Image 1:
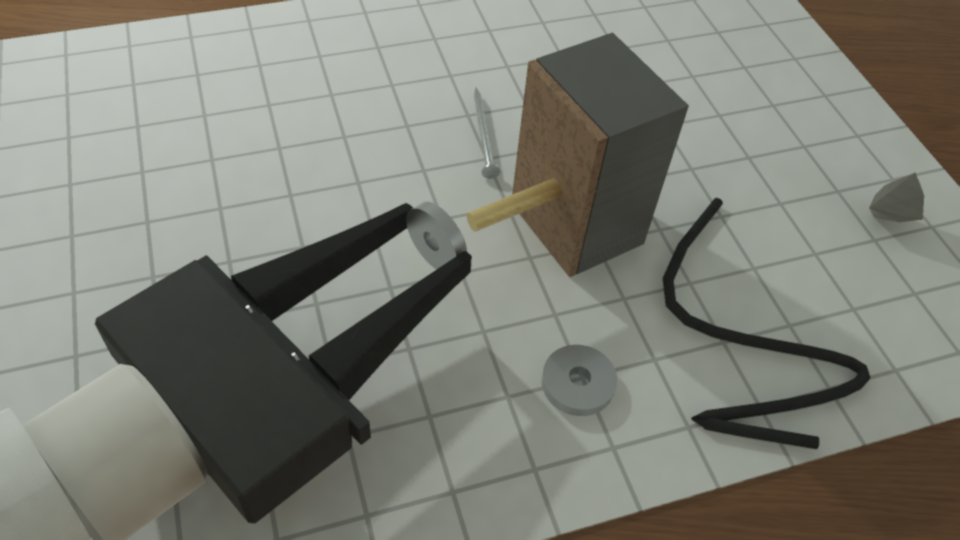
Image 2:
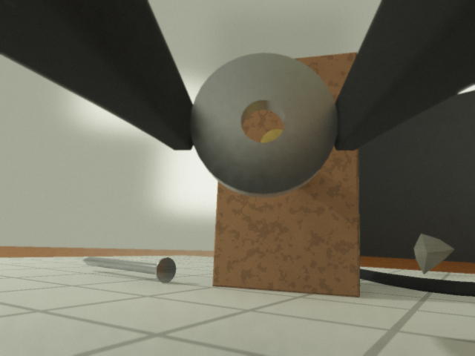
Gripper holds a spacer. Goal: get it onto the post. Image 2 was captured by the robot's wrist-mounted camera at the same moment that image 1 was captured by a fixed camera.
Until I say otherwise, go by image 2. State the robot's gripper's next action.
Swing the spacer's tail end 14° left, pivoting on its leading end. Then guide it straight on.
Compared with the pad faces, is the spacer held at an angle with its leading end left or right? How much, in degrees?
0°
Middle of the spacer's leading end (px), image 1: (442, 234)
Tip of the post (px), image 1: (471, 222)
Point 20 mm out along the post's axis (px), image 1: (437, 236)
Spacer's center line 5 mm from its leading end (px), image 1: (434, 239)
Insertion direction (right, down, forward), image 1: [0.86, -0.37, 0.34]
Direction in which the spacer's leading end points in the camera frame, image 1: [0.72, -0.52, 0.46]
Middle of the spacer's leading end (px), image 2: (263, 129)
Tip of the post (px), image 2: (276, 145)
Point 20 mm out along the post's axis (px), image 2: (260, 126)
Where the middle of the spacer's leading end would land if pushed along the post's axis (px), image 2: (275, 145)
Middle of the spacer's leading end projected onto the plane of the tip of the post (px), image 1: (471, 222)
